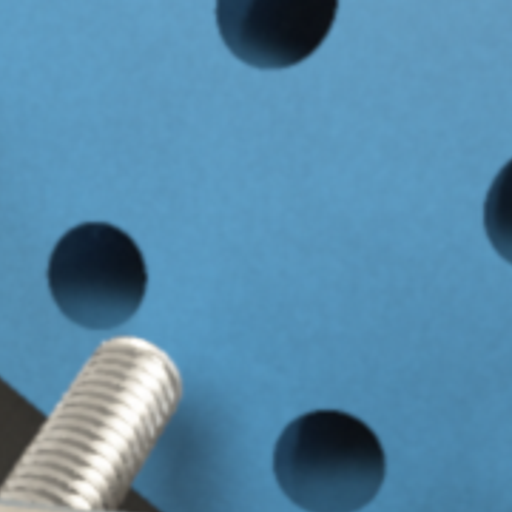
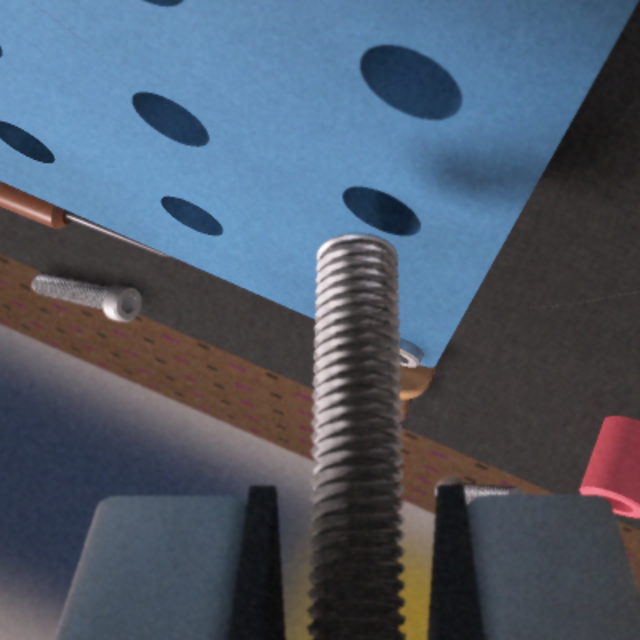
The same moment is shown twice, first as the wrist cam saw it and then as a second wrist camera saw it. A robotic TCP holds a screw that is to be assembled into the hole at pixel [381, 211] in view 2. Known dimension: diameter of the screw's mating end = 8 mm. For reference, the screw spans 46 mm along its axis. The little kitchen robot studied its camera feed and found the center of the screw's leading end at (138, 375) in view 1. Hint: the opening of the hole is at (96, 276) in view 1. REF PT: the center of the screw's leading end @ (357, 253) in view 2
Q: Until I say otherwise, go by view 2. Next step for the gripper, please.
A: Tilt the screw's rear end 21° left and 14° to the far side, pivoting on its leading end. Shift the screw 9.6 mm to the far side. Then slide it straight in.
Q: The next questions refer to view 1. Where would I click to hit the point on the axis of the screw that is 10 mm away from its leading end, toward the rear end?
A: (86, 457)
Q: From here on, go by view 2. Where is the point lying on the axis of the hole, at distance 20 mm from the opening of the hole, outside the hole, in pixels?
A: (305, 372)
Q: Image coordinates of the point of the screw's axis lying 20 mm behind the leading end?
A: (357, 448)
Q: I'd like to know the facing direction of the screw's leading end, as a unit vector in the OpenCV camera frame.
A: [-0.02, -0.87, 0.49]
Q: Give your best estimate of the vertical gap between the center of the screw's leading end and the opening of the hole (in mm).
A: 9.6
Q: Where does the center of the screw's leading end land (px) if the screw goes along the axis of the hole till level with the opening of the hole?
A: (395, 173)
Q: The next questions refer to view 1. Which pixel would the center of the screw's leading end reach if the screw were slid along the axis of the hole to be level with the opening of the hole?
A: (177, 350)
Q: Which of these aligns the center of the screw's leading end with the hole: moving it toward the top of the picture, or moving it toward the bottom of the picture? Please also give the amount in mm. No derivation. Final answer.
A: 8.8 mm up
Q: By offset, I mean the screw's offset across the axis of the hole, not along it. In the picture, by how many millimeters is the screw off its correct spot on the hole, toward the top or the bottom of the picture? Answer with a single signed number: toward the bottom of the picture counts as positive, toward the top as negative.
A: +8.8 mm
